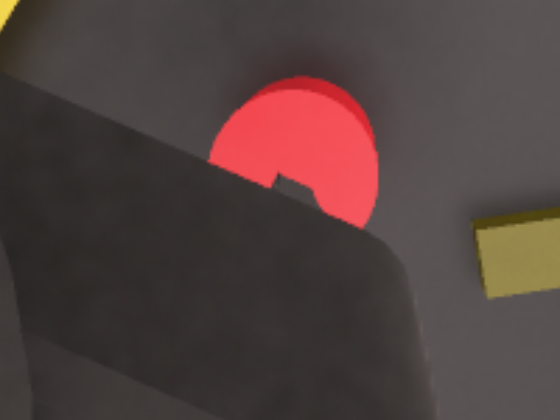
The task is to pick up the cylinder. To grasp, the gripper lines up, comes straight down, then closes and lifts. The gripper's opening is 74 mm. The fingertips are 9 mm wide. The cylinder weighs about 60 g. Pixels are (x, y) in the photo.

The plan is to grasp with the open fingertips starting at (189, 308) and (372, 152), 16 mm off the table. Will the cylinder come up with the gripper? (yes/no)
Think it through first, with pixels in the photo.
Way in: a finger hits the cylinder at (365, 151).
Answer: no
